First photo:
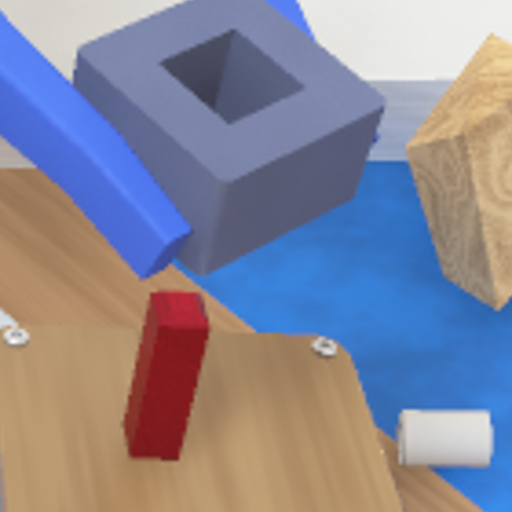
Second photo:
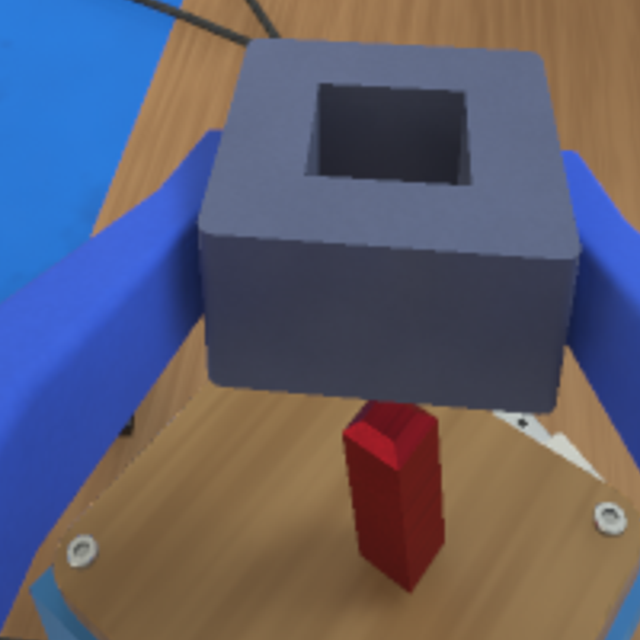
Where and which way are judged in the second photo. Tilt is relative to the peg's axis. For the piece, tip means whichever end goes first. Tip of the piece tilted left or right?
Left

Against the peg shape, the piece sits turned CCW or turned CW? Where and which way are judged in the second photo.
CCW

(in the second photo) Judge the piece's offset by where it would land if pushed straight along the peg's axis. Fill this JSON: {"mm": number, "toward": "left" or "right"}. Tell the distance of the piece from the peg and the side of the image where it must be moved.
{"mm": 1, "toward": "left"}

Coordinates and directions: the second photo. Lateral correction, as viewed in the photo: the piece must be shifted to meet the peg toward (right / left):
Left

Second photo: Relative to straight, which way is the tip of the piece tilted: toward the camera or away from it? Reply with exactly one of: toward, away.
toward
